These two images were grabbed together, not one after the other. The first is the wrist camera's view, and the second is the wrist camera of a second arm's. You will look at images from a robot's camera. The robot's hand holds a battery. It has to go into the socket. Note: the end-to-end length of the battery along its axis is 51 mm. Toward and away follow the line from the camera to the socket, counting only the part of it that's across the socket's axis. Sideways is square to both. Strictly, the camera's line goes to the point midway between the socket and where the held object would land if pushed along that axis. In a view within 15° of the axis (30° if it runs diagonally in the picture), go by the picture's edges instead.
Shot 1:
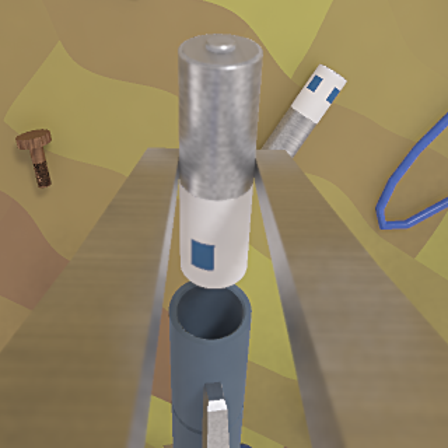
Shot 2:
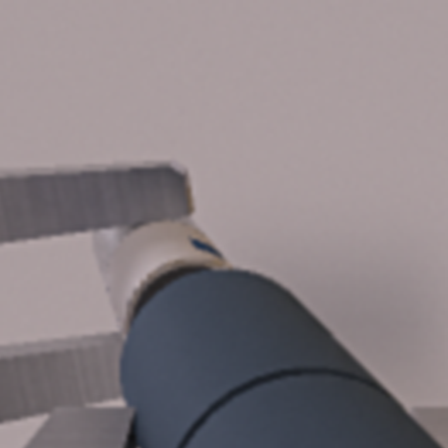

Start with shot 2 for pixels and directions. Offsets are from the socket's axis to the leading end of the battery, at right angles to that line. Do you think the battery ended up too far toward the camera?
Yes

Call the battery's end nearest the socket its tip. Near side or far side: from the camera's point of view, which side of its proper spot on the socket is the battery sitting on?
Near side
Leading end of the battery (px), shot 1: (213, 263)
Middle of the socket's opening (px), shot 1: (210, 308)
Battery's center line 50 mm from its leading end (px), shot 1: (220, 48)
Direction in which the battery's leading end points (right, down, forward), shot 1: [-0.01, 0.86, 0.50]
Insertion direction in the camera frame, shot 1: [-0.01, 0.86, 0.50]
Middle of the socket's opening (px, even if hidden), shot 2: (222, 369)
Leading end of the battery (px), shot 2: (192, 326)
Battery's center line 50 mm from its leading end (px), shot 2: (142, 239)
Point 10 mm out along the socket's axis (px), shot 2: (206, 341)
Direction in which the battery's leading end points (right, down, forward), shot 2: [0.18, 0.24, -0.95]
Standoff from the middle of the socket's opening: 15.2 mm
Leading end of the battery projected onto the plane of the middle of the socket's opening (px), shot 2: (215, 366)
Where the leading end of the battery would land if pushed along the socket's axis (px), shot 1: (212, 311)
